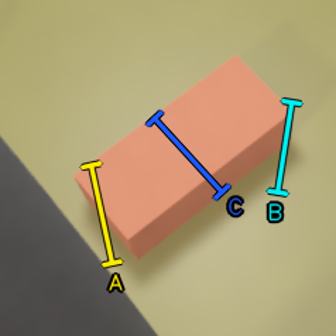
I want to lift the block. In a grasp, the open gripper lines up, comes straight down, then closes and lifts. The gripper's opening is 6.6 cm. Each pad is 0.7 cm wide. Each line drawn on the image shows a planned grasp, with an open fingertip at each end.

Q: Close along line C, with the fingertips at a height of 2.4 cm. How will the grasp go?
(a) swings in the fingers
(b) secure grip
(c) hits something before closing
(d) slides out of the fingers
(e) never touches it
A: b
